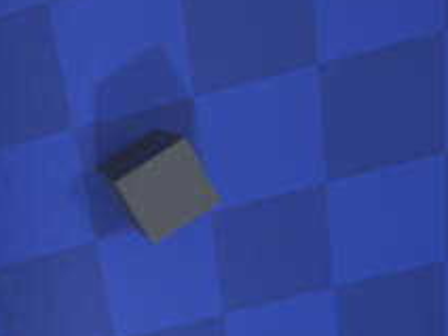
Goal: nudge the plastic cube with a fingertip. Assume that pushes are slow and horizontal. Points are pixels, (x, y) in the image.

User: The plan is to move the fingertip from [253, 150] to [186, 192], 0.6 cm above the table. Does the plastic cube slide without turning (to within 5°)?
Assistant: No.
